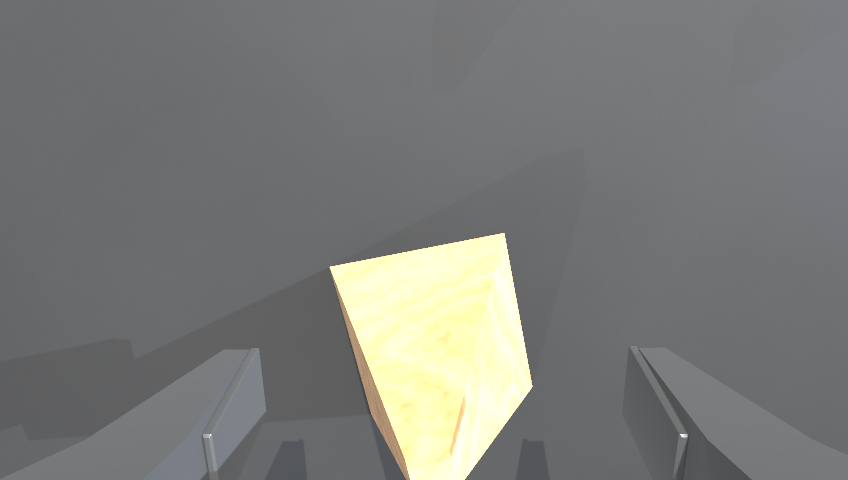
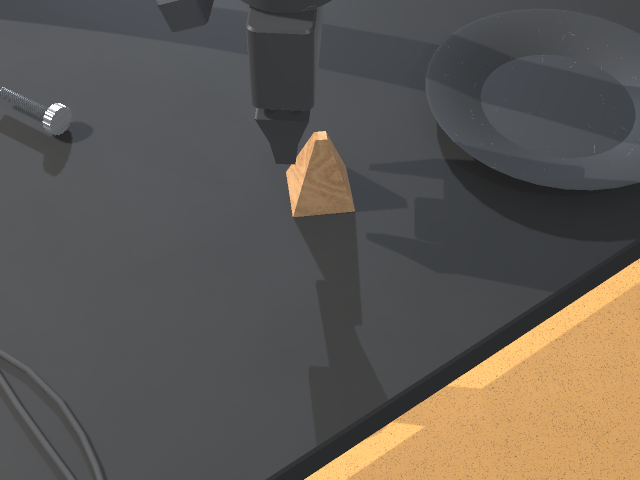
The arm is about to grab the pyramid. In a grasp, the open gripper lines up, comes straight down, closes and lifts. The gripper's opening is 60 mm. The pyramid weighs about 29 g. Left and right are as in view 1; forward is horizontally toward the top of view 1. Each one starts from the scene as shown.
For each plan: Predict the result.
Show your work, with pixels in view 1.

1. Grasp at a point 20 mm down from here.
Open fingertips: [289, 326] and [596, 324]
Their height above the table: 40 mm
Way in: clear.
Between the pads: nothing. They close 4 mm to the side of it.
Answer: The fingers miss it, and close on air.

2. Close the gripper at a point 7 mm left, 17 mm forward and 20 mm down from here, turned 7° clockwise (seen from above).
Open fingertips: [244, 226] and [562, 258]
Their height above the table: 40 mm
Way in: clear.
Between the pads: nothing. They close 19 mm to the side of it.
Answer: The fingers miss it, and close on air.
